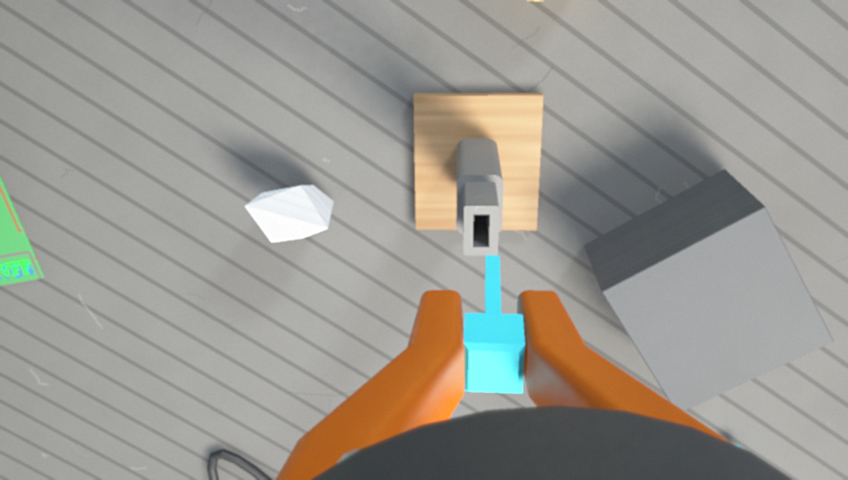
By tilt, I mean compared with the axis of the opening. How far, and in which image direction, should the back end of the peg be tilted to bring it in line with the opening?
2° to the right

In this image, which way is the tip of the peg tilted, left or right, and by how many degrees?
Right, 2 degrees

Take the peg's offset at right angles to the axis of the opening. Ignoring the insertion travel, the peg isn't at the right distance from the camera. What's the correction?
Bring it closer to the camera.

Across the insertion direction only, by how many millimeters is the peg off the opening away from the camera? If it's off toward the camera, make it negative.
+0.8 mm

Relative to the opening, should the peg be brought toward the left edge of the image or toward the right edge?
It should be brought toward the left edge.

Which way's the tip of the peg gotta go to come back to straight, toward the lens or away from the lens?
Away
